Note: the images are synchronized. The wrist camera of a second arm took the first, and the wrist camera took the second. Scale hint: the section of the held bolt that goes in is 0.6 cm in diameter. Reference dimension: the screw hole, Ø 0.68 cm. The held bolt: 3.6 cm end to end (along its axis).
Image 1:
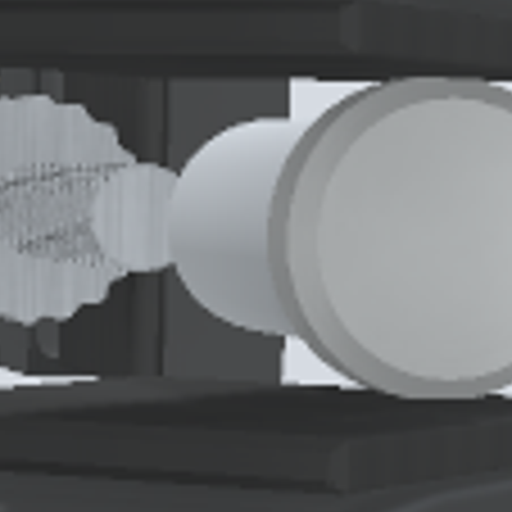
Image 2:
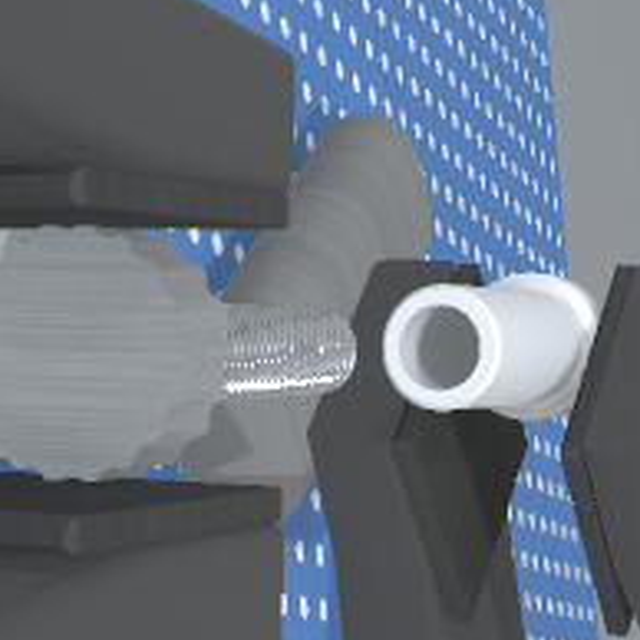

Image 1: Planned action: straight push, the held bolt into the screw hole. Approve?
Yes. It's lined up and straight, so push it straight in.
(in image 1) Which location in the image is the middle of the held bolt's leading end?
(145, 218)
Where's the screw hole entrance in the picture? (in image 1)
(268, 225)
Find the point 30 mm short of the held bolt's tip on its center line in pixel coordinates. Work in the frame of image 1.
(35, 209)
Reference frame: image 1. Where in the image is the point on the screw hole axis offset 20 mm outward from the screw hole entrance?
(168, 218)
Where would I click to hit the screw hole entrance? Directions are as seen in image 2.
(439, 347)
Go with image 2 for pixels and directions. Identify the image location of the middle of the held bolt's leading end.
(318, 350)
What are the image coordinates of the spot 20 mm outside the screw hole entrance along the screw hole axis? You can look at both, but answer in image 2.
(344, 348)
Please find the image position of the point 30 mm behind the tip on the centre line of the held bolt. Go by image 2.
(120, 352)
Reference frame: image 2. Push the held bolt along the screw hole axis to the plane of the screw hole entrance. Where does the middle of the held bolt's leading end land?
(438, 349)
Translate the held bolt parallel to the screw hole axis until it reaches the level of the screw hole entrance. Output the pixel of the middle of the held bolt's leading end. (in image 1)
(265, 227)
